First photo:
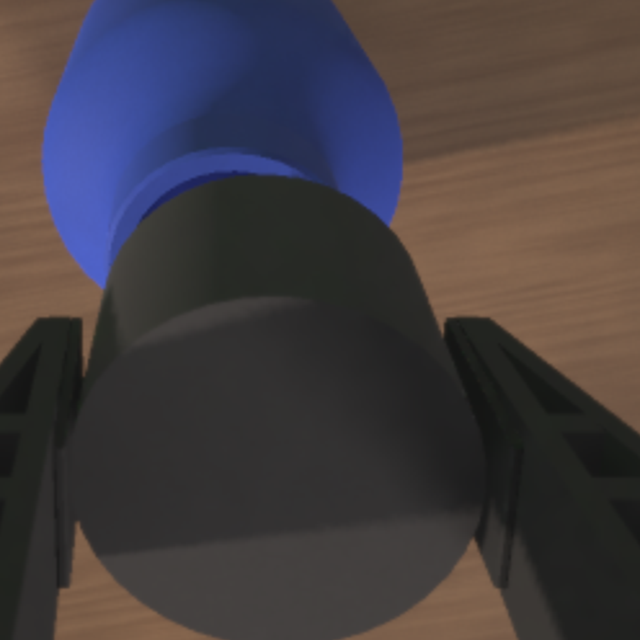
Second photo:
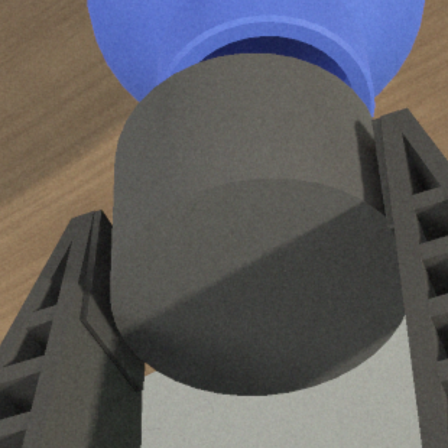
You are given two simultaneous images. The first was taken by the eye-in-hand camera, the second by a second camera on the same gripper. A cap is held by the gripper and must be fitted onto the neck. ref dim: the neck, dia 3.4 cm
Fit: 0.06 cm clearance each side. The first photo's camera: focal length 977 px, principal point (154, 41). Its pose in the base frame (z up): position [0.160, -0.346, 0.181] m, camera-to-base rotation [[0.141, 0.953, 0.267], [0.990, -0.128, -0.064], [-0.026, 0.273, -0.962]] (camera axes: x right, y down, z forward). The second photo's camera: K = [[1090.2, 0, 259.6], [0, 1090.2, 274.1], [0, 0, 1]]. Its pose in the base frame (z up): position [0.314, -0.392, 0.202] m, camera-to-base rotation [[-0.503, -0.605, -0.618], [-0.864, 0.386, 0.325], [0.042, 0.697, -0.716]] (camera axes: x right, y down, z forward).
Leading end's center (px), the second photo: (248, 167)
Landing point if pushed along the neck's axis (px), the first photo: (254, 272)

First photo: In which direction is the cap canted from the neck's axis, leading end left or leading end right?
Right

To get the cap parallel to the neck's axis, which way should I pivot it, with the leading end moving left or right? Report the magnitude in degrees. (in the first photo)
Left, 2 deg
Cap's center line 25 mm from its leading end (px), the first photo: (272, 464)
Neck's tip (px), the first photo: (231, 267)
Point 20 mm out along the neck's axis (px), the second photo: (272, 197)
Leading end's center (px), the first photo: (261, 322)
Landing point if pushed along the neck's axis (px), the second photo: (246, 117)

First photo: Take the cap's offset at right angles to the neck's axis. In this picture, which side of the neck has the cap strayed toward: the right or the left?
It has strayed toward the right.

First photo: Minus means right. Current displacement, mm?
-3.0 mm
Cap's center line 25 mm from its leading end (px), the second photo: (261, 284)
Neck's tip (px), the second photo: (265, 114)

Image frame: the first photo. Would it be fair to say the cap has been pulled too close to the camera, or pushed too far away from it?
pushed

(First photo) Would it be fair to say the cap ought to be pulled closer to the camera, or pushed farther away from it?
pulled
